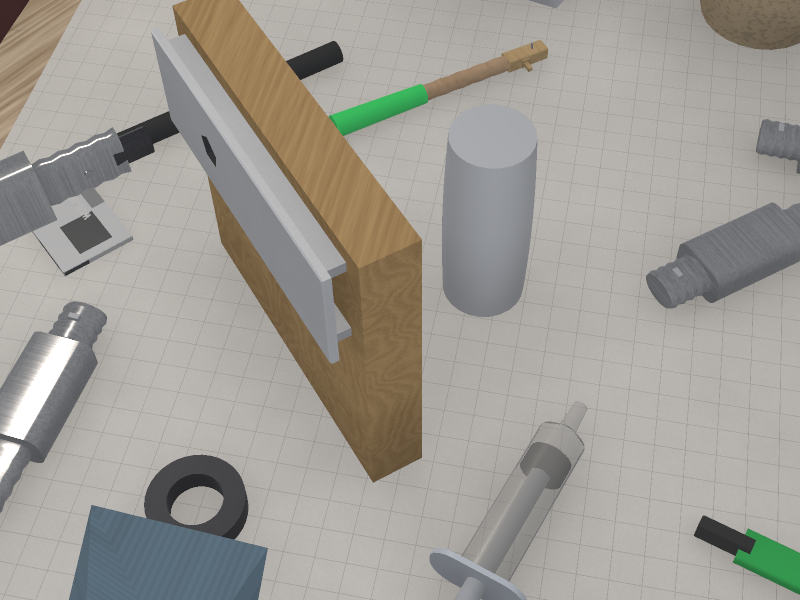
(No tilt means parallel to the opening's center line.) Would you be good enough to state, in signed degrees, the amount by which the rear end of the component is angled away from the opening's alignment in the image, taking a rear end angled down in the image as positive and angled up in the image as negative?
+2°
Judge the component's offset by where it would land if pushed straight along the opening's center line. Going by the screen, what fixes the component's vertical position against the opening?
Bring it lower
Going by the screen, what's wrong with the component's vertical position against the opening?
It's high
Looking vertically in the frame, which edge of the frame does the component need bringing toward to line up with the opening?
The bottom edge
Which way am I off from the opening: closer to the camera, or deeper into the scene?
Deeper into the scene.
